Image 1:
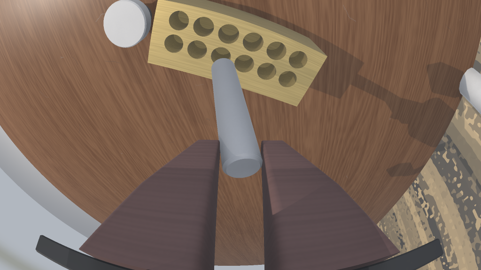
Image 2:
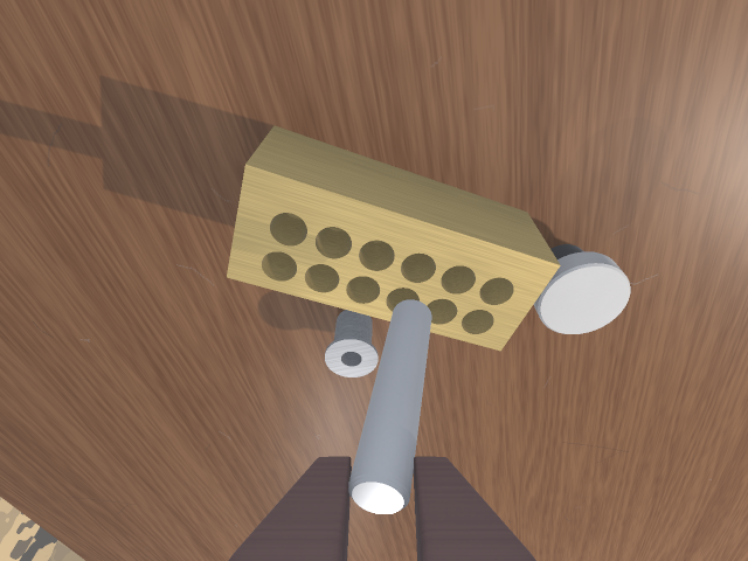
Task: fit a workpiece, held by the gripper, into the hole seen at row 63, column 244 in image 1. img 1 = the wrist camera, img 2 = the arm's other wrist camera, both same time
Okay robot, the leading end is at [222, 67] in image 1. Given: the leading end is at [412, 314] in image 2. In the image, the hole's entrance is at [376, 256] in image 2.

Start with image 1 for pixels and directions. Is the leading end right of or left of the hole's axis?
left

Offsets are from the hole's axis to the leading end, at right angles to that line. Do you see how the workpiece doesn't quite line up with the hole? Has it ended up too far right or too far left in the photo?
It's ended up too far left.
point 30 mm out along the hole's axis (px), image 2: [375, 303]
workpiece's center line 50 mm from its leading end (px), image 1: [235, 128]
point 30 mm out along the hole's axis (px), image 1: [244, 83]
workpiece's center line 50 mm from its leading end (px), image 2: [390, 428]

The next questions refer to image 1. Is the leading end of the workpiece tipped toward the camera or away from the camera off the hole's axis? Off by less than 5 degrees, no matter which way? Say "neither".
neither

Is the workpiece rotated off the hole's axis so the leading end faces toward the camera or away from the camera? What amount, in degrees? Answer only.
toward, 3 degrees
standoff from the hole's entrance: 25.4 mm
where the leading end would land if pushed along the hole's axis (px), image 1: [225, 53]

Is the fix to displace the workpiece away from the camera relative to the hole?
Yes

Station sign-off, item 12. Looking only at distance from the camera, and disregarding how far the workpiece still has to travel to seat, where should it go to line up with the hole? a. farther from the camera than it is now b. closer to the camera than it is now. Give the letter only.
a
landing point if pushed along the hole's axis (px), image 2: [408, 273]

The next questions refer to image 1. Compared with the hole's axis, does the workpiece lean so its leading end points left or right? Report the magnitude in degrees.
left, 10 degrees

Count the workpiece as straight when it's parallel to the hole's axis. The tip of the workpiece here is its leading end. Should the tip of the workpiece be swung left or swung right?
It should be swung right.
